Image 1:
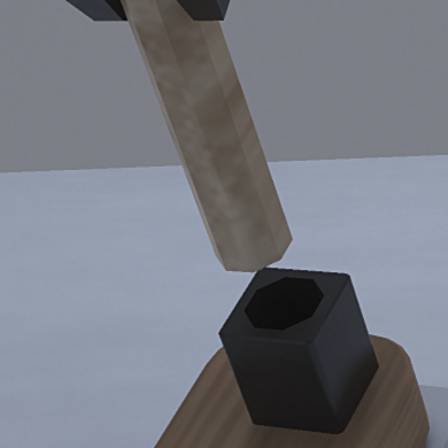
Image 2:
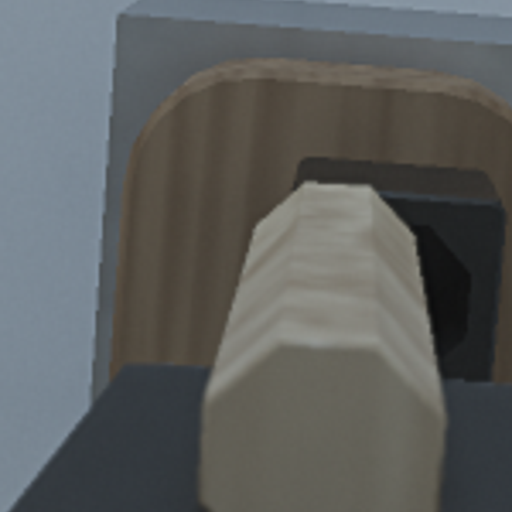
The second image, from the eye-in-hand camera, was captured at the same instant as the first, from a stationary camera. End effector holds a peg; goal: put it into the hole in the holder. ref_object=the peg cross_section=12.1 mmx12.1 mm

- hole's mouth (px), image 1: (283, 303)
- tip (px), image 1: (254, 248)
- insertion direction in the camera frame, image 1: [0.27, 0.76, 0.60]
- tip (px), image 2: (333, 262)
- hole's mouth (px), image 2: (391, 300)
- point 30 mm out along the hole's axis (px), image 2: (398, 380)
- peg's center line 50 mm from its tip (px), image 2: (324, 409)
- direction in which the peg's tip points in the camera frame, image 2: [0.02, -0.09, 1.00]
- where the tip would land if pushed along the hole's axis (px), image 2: (333, 246)
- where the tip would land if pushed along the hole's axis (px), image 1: (267, 284)

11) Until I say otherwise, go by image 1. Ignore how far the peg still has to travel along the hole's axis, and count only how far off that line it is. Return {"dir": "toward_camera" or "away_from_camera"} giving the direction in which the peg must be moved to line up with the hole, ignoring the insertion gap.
{"dir": "toward_camera"}

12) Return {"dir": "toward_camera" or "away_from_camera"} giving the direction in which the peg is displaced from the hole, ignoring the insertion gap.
{"dir": "away_from_camera"}

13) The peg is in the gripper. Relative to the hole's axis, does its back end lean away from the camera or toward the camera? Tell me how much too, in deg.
0°

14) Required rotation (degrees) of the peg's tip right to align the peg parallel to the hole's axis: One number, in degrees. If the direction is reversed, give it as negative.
0

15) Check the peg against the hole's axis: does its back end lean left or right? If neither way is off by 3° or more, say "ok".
ok
